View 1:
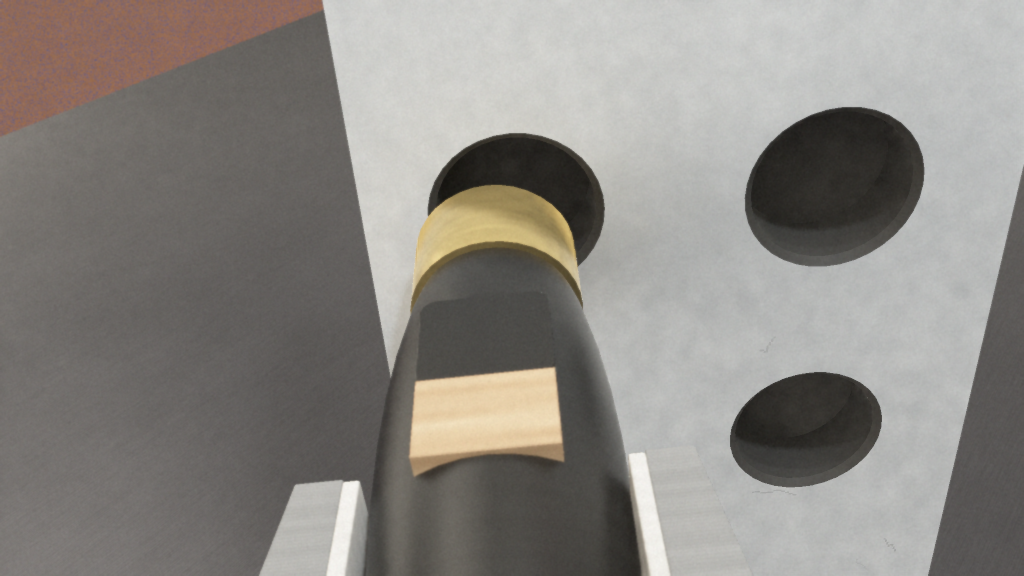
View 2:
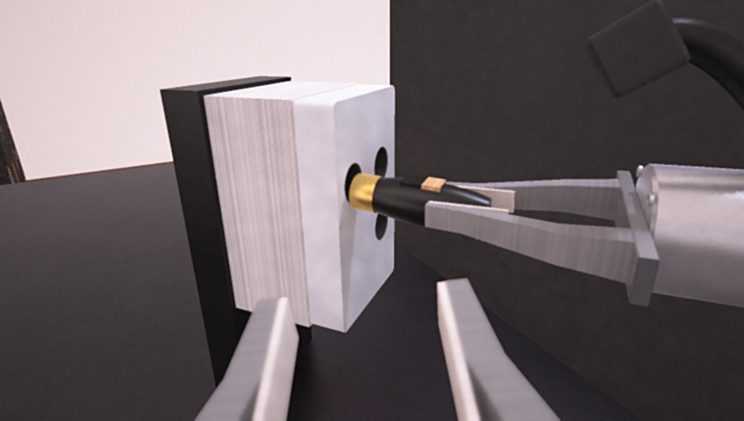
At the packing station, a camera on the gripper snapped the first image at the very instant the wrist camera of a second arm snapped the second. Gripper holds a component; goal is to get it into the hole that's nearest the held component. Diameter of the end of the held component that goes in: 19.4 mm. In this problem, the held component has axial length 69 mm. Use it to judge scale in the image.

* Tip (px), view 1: (495, 250)
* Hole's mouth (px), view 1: (516, 215)
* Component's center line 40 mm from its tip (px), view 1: (501, 496)
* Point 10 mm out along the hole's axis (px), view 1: (518, 256)
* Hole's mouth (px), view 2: (353, 183)
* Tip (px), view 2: (356, 190)
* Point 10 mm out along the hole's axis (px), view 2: (370, 185)
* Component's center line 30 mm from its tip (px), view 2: (410, 200)
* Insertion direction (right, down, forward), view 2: [-0.92, -0.13, 0.37]
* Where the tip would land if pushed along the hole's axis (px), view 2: (351, 190)
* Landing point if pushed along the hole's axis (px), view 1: (495, 238)
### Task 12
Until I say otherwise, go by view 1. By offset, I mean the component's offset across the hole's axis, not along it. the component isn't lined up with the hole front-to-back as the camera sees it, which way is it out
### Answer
back, away from the camera
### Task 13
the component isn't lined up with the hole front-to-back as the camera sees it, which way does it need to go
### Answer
forward, toward the camera
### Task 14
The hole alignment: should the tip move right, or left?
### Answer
Right
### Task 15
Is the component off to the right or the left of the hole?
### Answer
It's off to the left.
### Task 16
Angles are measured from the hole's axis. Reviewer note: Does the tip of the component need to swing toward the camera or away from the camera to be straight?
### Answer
The tip needs to swing 3° away from the camera.
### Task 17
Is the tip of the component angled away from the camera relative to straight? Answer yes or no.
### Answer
no
